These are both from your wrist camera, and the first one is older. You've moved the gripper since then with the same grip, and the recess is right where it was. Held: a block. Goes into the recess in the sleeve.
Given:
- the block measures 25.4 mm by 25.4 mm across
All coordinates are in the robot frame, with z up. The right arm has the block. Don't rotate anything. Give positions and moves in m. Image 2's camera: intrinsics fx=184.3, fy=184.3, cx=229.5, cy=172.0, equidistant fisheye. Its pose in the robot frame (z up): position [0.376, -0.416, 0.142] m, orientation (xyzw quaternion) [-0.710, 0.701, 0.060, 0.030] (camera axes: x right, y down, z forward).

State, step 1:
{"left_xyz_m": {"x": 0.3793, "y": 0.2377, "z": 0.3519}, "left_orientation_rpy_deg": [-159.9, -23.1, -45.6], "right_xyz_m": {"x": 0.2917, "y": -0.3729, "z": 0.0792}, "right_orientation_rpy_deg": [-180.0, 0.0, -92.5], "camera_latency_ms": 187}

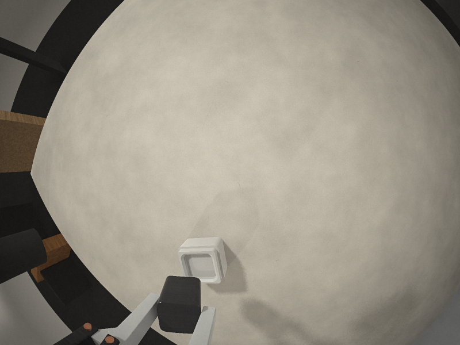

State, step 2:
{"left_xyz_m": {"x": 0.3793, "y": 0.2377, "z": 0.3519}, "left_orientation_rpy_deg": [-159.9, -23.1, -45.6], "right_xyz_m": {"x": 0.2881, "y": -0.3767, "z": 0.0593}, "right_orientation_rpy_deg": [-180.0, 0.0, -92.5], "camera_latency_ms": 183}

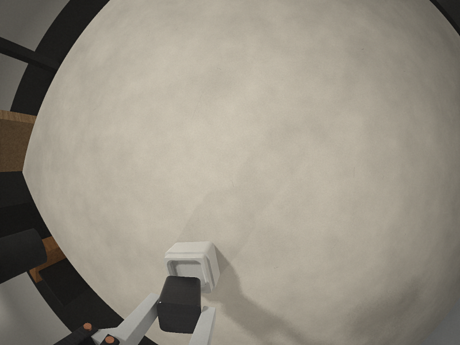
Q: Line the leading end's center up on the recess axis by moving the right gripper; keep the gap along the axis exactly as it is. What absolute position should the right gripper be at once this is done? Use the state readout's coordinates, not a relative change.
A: {"x": 0.2948, "y": -0.3764, "z": 0.0593}
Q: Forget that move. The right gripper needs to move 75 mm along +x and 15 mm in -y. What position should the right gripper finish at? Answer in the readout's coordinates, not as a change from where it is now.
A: {"x": 0.3631, "y": -0.3917, "z": 0.0593}
